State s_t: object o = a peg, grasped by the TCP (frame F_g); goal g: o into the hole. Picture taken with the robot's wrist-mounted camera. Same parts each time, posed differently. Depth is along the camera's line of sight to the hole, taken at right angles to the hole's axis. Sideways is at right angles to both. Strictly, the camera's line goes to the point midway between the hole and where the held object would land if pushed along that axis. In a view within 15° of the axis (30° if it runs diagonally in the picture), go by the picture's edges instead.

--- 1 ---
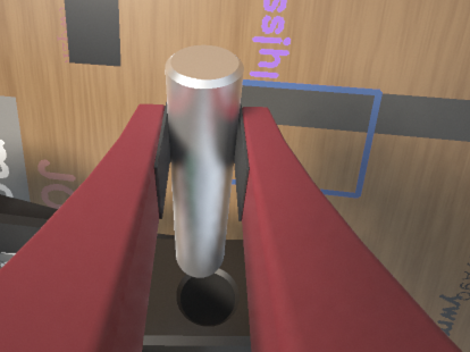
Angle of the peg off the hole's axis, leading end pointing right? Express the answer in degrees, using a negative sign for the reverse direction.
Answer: -0.5
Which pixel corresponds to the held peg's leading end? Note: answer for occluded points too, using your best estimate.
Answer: x=200, y=253

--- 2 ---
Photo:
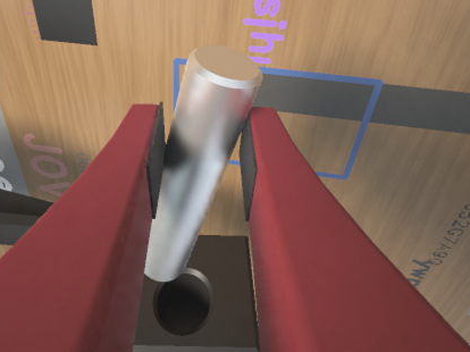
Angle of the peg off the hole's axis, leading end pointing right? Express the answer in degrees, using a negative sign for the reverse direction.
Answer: -12.7
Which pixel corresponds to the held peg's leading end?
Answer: x=162, y=257

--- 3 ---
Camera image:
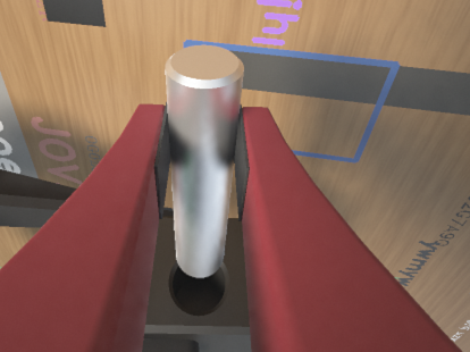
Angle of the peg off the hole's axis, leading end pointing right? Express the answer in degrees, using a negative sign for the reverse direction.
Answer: -0.1
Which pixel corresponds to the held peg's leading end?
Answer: x=200, y=253

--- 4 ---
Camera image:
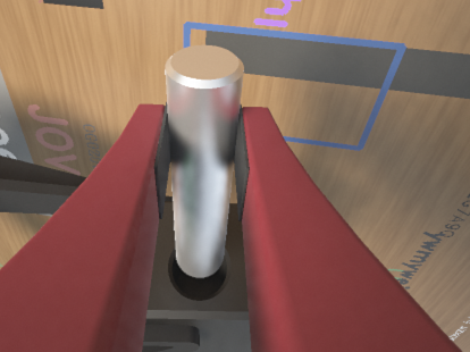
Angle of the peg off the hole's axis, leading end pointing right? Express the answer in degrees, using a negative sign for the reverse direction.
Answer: 0.0
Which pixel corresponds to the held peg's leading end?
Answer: x=200, y=253

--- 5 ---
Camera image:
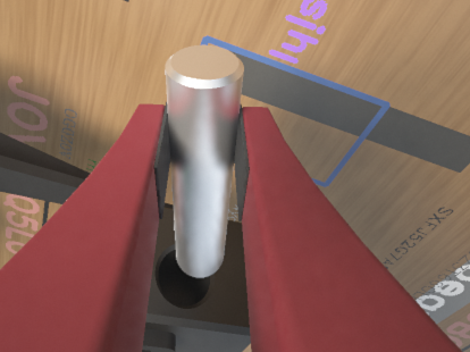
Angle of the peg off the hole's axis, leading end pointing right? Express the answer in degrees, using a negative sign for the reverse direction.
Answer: +13.5
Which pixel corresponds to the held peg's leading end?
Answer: x=200, y=253

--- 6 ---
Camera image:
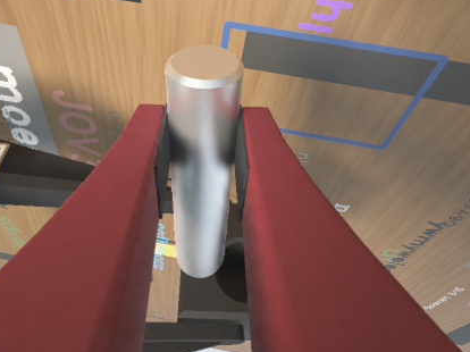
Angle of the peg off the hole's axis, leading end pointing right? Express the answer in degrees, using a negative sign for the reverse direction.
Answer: +4.8
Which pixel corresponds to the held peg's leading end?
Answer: x=200, y=253

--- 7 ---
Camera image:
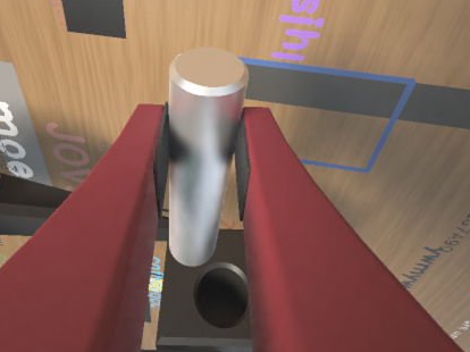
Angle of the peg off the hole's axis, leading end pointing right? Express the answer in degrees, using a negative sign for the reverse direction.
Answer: -2.1
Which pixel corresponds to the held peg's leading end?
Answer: x=192, y=242

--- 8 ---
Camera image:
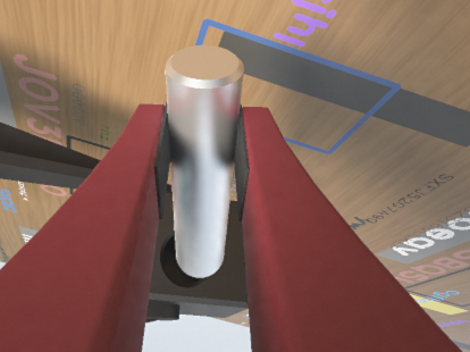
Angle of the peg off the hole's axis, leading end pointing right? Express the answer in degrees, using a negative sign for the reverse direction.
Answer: +12.7
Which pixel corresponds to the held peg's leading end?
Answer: x=200, y=253
